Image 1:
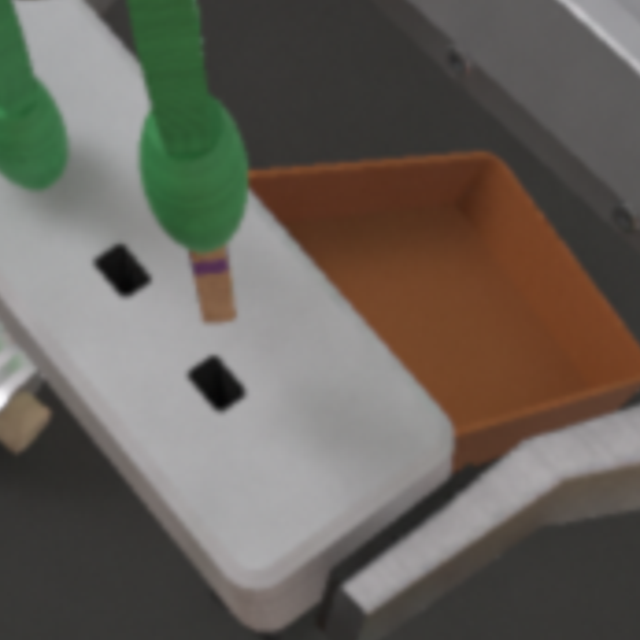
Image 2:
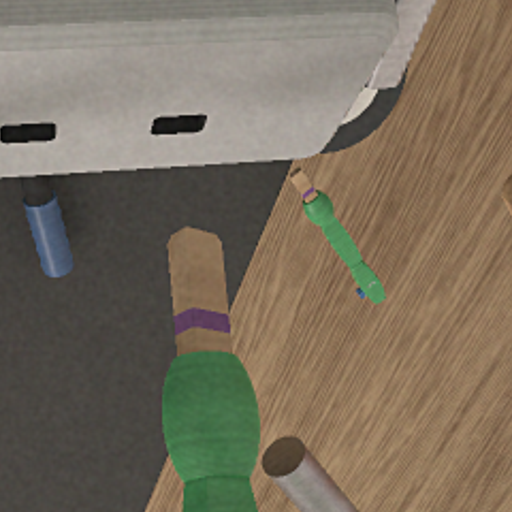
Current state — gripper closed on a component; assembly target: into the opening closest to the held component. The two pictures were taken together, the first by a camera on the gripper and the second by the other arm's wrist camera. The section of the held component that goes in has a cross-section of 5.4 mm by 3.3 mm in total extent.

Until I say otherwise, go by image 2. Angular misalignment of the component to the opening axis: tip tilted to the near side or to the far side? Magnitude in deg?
3.0° to the far side
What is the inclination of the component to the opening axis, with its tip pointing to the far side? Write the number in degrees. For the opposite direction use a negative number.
3.0
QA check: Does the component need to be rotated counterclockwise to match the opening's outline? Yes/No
Yes
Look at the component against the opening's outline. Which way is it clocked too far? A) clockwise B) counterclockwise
A
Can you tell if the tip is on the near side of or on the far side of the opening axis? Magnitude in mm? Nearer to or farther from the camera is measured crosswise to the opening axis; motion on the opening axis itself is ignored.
2.4 mm to the near side
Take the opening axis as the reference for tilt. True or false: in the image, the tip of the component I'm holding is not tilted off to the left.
True
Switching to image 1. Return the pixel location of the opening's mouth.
[216, 383]
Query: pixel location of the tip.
[217, 303]
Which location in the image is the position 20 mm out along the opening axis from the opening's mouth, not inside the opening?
[196, 290]
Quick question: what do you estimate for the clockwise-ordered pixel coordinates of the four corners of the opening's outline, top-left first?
[183, 373], [215, 351], [250, 393], [218, 415]
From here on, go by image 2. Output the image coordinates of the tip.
[194, 235]
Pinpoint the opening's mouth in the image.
[178, 124]
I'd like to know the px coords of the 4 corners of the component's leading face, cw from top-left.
[169, 236], [186, 226], [218, 235], [201, 244]
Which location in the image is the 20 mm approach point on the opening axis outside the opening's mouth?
[203, 295]
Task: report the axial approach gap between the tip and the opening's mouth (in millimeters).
14.0
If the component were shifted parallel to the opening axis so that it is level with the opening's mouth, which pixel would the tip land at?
[176, 114]
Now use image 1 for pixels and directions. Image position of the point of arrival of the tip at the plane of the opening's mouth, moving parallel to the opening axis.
[230, 367]
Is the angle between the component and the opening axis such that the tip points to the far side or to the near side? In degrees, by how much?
4.0° to the near side
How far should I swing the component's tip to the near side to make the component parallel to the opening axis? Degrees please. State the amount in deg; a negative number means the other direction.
-4.0
